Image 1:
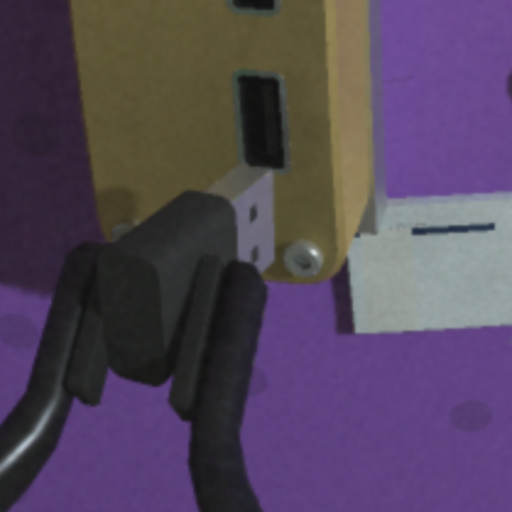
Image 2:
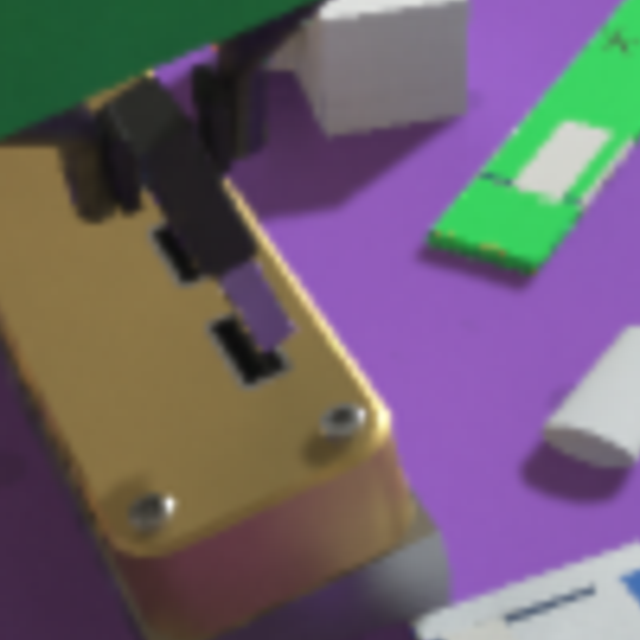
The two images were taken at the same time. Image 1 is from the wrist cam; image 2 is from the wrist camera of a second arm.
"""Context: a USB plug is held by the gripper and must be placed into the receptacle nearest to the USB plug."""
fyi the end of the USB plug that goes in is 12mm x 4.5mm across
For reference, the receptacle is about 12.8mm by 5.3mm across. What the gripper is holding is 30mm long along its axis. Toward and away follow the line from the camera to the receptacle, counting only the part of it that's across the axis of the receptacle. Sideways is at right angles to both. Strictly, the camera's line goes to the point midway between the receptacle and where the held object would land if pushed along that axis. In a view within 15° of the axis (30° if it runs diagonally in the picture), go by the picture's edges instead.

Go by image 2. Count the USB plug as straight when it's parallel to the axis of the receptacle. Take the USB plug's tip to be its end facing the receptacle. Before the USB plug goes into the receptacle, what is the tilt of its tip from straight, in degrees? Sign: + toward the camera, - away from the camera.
+7°

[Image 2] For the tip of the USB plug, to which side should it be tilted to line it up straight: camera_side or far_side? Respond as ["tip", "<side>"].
["tip", "far_side"]

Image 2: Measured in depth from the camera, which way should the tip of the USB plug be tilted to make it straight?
Away from the camera

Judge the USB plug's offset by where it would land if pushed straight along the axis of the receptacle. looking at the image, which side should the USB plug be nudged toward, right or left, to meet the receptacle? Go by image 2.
left

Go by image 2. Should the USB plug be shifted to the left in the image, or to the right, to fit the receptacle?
It should be shifted to the left.

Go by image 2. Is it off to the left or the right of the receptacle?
right

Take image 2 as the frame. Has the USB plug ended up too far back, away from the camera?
No

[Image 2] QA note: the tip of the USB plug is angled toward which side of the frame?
Right

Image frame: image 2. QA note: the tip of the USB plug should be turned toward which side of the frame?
Left

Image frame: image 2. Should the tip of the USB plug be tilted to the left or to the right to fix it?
The tip should be tilted to the left.
